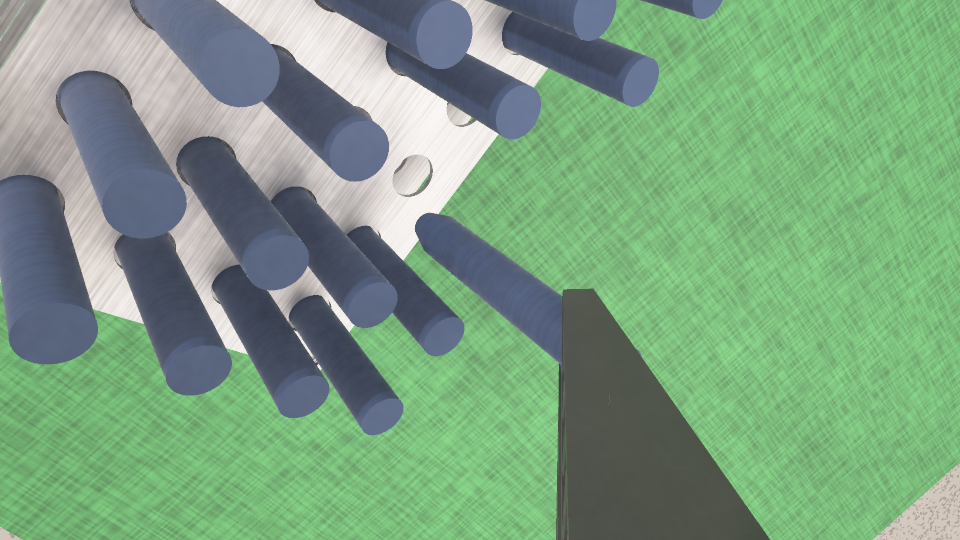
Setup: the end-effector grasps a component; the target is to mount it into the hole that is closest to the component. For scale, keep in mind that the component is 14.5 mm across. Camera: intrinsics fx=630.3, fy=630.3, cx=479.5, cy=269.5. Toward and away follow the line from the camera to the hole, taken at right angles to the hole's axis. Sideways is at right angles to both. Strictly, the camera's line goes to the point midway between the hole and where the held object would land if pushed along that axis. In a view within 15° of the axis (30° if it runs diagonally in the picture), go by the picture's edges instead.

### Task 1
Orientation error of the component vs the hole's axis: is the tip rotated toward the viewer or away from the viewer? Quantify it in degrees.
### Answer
away, 3°
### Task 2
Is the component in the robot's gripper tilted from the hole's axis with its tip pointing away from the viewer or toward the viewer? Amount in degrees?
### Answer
away, 3°
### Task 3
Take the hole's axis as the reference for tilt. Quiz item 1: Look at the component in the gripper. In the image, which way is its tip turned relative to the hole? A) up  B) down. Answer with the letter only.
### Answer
B
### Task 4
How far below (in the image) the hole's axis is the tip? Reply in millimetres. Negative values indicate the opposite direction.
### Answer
9.9
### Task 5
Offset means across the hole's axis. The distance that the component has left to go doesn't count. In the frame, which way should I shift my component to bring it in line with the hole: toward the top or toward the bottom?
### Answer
top
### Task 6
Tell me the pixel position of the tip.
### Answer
(426, 225)
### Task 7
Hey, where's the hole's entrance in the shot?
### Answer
(413, 176)
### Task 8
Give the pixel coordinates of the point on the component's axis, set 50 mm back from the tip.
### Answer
(516, 294)
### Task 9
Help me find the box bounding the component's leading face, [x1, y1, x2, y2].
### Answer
[414, 212, 438, 238]
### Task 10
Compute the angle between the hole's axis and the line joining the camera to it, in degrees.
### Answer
39°
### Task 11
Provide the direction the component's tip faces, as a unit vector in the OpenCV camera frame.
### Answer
[-0.57, -0.44, 0.69]
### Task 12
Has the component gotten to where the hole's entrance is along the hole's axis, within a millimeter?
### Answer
no
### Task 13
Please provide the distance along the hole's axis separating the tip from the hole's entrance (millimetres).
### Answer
20.8 mm
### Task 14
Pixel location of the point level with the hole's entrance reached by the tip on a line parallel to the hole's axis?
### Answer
(397, 198)
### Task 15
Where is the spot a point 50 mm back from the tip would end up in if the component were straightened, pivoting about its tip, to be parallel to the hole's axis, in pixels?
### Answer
(515, 305)
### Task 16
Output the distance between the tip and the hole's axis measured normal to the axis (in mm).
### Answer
10.0 mm
